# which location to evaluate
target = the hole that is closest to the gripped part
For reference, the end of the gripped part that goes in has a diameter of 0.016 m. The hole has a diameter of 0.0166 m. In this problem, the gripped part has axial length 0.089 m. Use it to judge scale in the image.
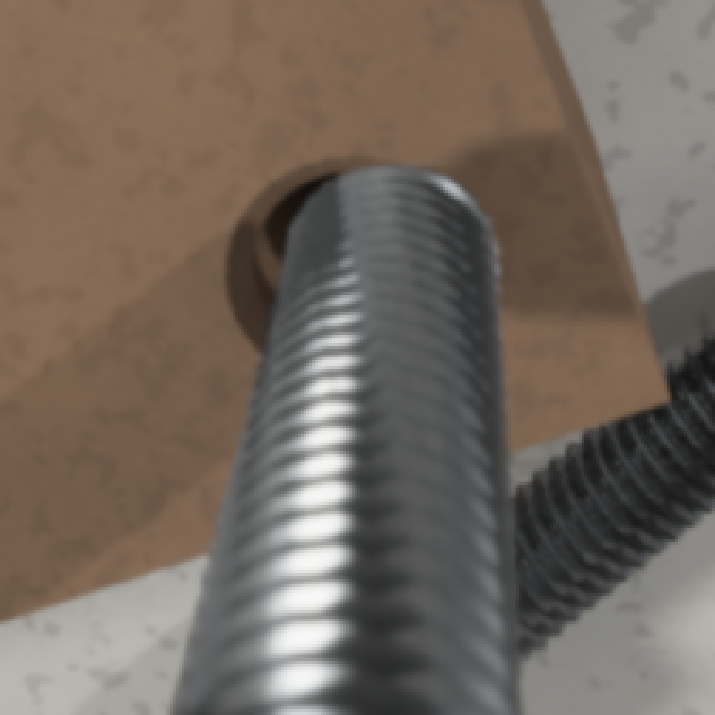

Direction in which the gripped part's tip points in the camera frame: [0.03, -0.28, 0.96]
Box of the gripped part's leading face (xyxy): [295, 166, 490, 344]

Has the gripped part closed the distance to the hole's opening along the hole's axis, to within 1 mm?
No
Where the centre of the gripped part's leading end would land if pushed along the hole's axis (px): [394, 218]
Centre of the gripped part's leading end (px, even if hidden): [392, 257]

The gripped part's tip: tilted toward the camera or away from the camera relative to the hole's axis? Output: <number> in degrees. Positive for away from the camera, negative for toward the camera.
0
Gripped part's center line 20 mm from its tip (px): [379, 399]

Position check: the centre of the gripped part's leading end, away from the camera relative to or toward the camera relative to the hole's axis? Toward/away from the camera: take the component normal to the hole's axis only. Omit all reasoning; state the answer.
Toward
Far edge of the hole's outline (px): [348, 369]
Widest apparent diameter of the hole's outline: 208 px
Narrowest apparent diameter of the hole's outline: 188 px
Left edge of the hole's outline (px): [250, 270]
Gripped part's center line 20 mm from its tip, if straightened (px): [387, 399]
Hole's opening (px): [354, 277]
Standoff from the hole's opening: 7 mm
